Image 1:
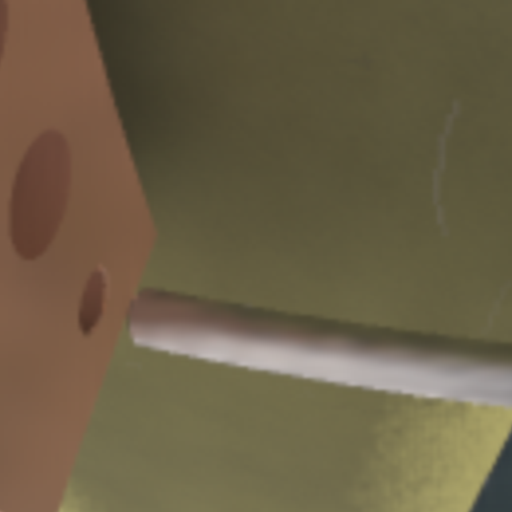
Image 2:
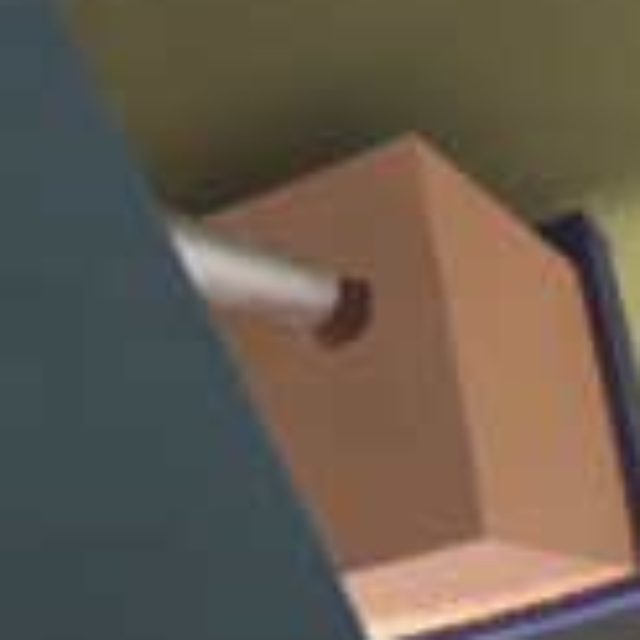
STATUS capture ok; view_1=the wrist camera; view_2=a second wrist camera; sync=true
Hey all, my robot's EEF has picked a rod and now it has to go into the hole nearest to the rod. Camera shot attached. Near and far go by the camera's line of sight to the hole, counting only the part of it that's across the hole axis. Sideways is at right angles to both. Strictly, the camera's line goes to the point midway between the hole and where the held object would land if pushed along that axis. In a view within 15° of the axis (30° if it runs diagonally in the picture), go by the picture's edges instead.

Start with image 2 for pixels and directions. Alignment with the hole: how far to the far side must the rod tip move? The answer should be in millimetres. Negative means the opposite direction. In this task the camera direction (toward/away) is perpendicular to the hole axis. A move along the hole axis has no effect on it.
0.1
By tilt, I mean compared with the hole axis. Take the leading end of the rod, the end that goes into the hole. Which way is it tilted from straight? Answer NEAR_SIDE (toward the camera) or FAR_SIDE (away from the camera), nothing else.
NEAR_SIDE
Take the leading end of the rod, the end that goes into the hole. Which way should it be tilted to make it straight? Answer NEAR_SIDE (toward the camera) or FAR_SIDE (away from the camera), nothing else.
FAR_SIDE
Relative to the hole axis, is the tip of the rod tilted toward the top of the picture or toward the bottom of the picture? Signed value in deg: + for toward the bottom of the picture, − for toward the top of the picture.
-7.0
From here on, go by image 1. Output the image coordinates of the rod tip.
[137, 314]
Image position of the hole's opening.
[94, 301]
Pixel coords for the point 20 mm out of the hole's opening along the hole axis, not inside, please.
[333, 363]
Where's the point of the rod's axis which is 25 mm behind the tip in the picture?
[443, 366]
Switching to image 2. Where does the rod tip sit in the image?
[316, 295]
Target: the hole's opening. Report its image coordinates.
[338, 309]
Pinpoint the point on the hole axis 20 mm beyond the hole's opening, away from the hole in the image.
[192, 229]
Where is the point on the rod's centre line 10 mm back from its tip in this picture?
[224, 266]
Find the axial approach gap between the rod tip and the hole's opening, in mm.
3.8 mm
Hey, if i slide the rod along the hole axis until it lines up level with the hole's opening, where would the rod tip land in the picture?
[340, 308]
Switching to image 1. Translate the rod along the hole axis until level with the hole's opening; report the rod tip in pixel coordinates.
[94, 302]
